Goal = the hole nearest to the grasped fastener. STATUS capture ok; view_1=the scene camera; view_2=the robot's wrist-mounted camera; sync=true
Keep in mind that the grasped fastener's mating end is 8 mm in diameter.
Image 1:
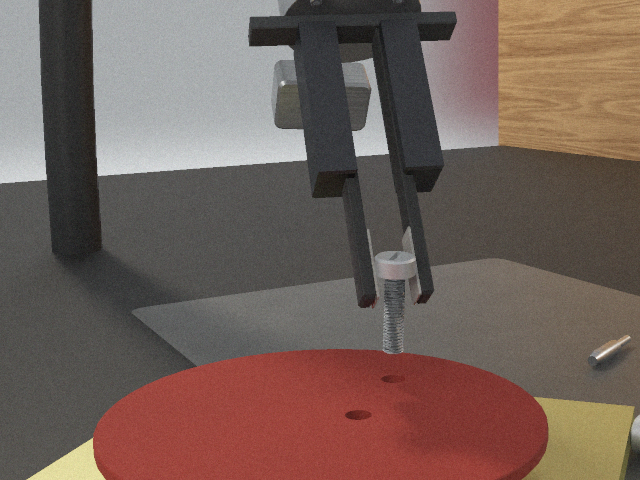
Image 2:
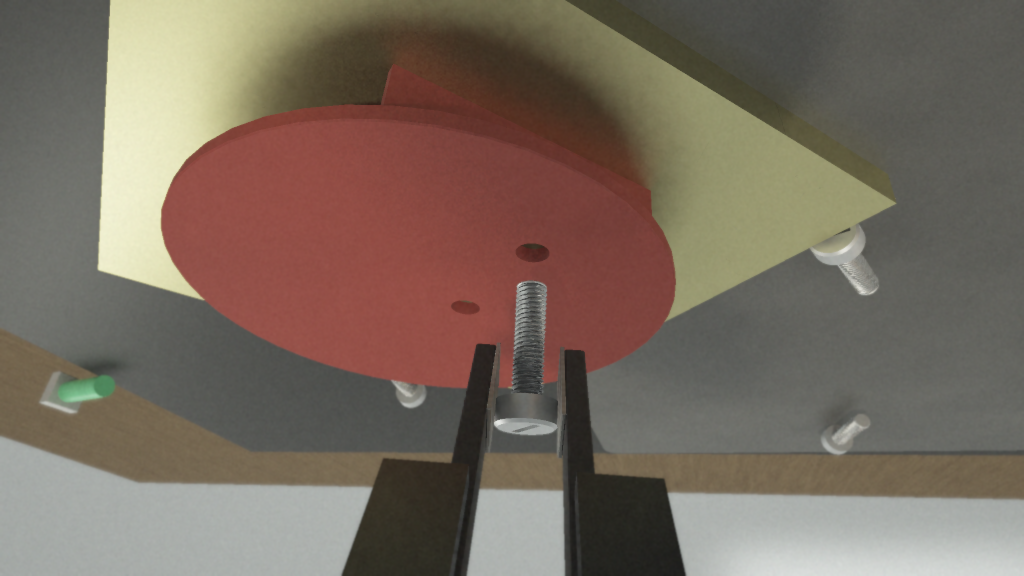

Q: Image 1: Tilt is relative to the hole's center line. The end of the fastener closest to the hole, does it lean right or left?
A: It leans left.

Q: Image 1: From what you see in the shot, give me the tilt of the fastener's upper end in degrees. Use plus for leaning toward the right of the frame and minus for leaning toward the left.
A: 2°

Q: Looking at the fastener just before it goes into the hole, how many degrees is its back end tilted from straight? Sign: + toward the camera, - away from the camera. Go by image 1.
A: +5°

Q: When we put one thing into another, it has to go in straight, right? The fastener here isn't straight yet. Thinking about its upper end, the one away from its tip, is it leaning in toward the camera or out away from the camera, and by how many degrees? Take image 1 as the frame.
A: In toward the camera, 5 degrees.

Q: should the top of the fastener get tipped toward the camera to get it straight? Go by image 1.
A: no

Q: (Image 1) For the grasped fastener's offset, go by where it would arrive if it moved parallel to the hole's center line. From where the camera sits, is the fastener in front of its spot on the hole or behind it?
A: behind

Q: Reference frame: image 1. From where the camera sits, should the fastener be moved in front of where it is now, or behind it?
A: in front

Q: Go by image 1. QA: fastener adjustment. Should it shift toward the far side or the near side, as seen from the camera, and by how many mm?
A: Near side, 1 mm
